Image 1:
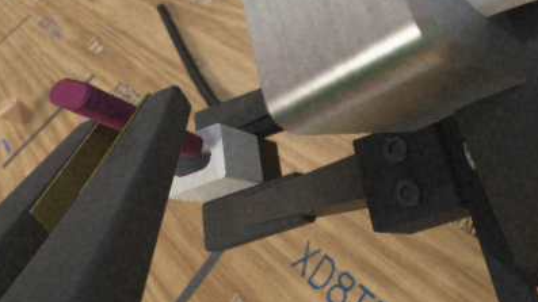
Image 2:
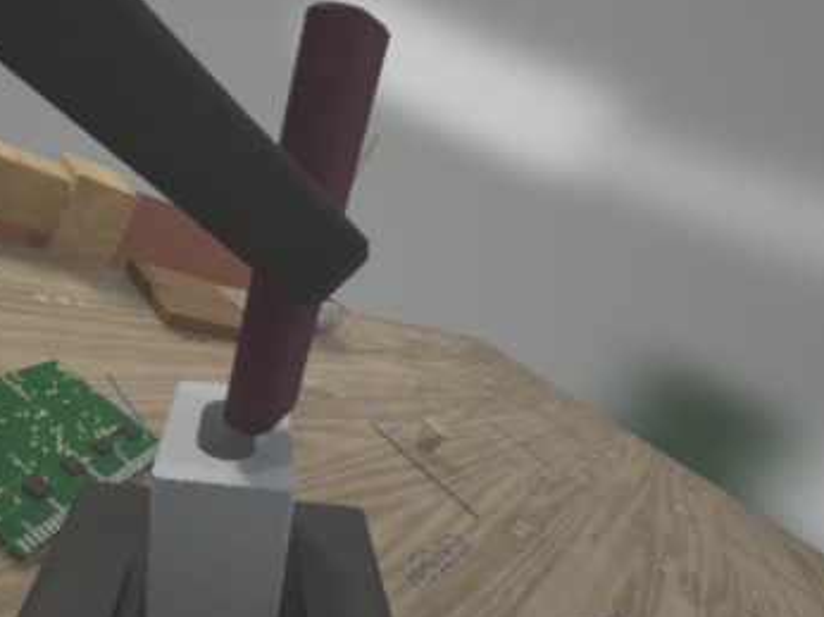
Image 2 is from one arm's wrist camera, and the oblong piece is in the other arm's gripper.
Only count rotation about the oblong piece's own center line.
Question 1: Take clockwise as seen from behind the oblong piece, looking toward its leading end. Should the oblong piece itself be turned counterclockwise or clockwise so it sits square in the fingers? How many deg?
counterclockwise, 30°

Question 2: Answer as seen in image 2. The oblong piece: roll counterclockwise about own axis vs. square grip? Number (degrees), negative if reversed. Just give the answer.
-30

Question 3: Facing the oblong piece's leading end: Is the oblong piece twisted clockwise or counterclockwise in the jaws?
counterclockwise

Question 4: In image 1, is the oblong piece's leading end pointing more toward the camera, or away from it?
away

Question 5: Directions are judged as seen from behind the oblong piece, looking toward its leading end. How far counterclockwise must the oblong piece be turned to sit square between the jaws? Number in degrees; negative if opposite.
30
